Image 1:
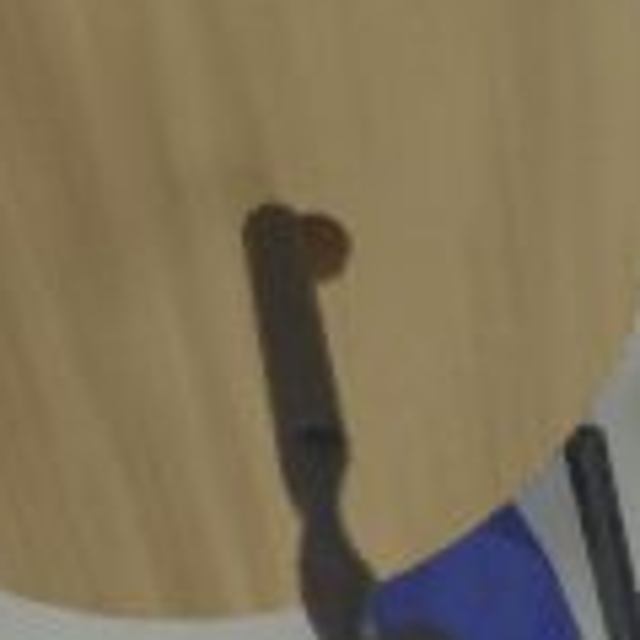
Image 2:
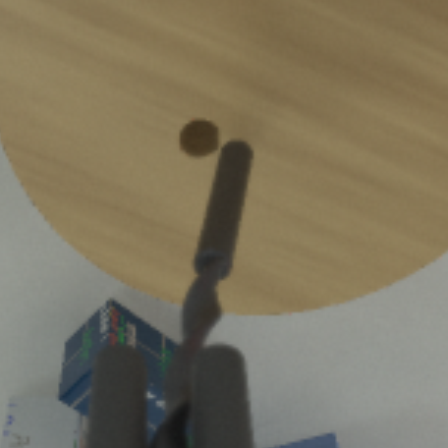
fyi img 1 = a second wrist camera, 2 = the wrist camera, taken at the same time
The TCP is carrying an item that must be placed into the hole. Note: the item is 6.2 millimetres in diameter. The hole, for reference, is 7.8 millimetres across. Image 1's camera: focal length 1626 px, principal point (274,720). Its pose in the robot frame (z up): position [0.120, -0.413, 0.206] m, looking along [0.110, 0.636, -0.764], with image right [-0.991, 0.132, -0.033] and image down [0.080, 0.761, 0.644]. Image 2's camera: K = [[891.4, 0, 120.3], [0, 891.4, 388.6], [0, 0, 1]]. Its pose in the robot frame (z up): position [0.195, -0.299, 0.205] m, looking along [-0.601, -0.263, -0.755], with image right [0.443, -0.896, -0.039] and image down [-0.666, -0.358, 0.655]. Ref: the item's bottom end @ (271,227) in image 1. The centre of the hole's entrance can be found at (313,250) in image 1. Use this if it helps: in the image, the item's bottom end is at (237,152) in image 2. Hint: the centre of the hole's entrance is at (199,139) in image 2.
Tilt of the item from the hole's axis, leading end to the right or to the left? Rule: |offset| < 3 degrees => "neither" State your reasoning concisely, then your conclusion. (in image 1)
Leading end at (271,227)
50 mm back along its center line: (331,550)
If it were straight, that would be at (249,496)
The difference has a component of 85.8 px to the right
At about 12.84 px/mm, that's 85.8 / 12.84 = 6.7 mm
Its rear end leans asin(6.7 / 50) = 8° that way, so its leading end points to the left
=> left

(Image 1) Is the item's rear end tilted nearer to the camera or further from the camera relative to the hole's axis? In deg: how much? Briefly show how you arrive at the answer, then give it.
If it were straight, the item would be seen about 23° from end-on
It's seen about 30° from end-on
Its rear end leans 30 - 23 = 7° further from the camera, so its leading end points nearer to the camera
=> further, 7 degrees

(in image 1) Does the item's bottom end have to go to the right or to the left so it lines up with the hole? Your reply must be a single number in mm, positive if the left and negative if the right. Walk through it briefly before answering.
Leading end at (271,227), hole at (313,250)
Gap along the axis ≈ 6.6 mm
Pushed straight in, it lands at (273,201)
Its miss has a component of 42.6 px to the left
Scale that way ≈ 9.59 px/mm
Offset = 42.6 / 9.59 = 4.4 mm
=> -4.4

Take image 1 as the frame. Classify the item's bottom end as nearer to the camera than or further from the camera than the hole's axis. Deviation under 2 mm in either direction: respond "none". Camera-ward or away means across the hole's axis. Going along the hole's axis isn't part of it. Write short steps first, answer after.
Image 1: leading end at (271,227), hole at (313,250)
Image 2: leading end at (237,152), hole at (199,139)
Let g be the gap along the axis, d the offset away from image 1's camera, and s the offset to the right in image 1
s ≈ -4.4 mm
In image 1 it looks -2.1 mm out along the axis: 0.41 g + 0.91 d + 0.03 s = -2.1
In image 2 it looks 3.1 mm out along the axis: 0.43 g - 0.62 d + 0.66 s = 3.1
Solving: g = 6.6 mm, d = -5.1 mm
=> nearer
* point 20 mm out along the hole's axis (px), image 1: (310,338)
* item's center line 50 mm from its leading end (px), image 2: (200,319)
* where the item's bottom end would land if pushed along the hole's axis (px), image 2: (235,137)
